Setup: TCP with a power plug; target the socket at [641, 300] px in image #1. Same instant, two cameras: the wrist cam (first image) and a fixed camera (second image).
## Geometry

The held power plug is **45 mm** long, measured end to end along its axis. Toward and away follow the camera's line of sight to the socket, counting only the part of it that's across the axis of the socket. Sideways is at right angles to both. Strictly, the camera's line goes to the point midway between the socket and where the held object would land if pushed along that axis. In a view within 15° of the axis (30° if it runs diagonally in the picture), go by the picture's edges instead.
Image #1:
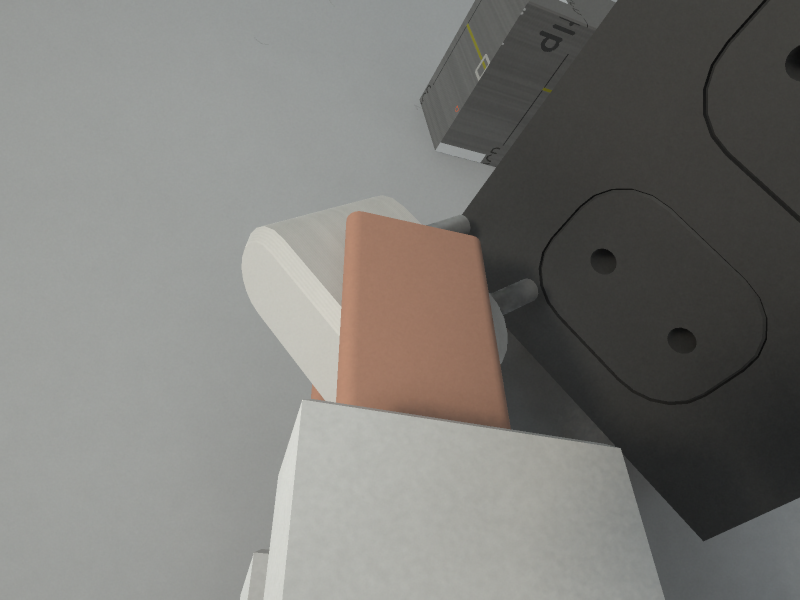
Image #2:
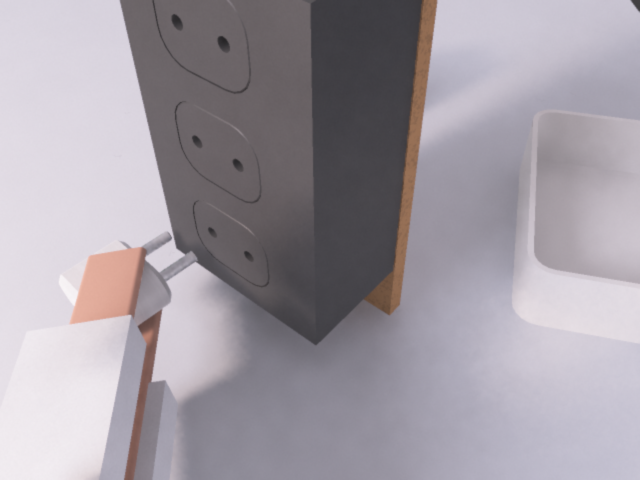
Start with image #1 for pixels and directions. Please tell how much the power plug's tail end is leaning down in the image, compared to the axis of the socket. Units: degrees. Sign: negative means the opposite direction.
-7
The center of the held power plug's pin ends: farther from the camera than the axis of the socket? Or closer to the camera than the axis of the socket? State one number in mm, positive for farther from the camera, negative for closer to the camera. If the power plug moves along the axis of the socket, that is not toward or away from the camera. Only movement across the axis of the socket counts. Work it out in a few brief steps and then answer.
Image #1: tip at (496, 256), socket at (641, 300)
Image #2: tip at (181, 244), socket at (230, 244)
Let g be the gap along the axis, d the offset away from image #1's camera, and s the offset downward in image #1
s ≈ -21.9 mm
In image #1 it looks 12.8 mm out along the axis: 0.5 g + 0.85 d + 0.15 s = 12.8
In image #2 it looks 15.1 mm out along the axis: 0.9 g + 0.38 d - 0.21 s = 15.1
Solving: g = 4.9 mm, d = 16.0 mm
Answer: 16.0
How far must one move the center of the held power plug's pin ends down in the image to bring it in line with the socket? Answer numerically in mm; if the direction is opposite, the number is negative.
21.9
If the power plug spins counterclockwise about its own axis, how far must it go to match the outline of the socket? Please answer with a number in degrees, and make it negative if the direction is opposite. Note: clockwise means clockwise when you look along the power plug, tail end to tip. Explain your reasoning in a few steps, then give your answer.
Across its tip, its midline runs from (457, 218) to (538, 296)
Matched to the socket, that would run from (460, 211) to (533, 302)
So it's rolled about 9° counterclockwise
Answer: -9
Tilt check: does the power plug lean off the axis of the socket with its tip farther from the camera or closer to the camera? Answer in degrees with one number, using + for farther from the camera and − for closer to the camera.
-5
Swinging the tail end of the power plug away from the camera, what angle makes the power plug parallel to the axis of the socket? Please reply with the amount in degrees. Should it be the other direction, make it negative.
-5
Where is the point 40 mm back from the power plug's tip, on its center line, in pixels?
(327, 321)
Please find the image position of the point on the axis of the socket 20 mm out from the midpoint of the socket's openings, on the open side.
(592, 345)
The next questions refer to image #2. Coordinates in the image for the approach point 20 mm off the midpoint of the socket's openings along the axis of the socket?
(190, 275)
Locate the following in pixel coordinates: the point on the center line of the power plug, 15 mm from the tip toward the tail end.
(150, 265)
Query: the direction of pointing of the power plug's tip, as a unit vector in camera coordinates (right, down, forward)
[0.74, -0.54, 0.41]
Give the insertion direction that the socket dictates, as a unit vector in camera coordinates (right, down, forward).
[0.64, -0.55, 0.53]
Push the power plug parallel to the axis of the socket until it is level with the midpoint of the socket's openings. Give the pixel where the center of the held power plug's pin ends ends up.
(190, 238)
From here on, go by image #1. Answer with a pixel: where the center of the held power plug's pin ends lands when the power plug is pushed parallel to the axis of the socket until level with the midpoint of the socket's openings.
(508, 248)
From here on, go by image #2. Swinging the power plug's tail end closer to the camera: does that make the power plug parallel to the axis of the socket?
yes
